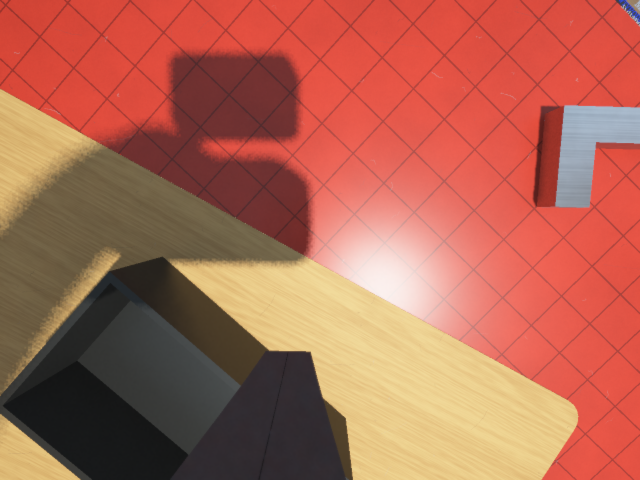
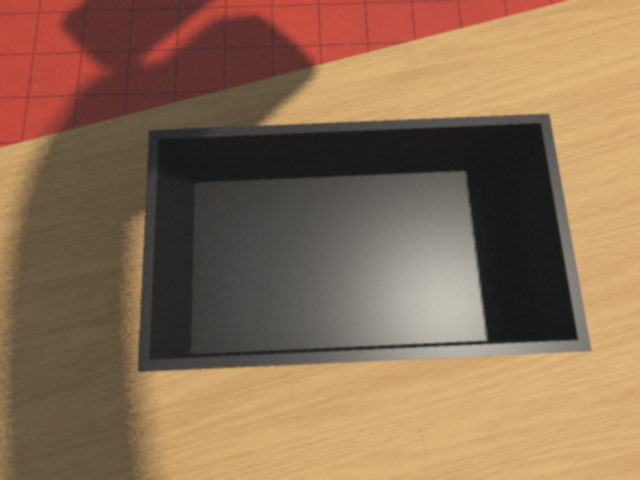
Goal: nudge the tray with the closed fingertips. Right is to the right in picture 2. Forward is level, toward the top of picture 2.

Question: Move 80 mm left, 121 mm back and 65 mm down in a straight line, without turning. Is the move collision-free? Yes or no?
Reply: No
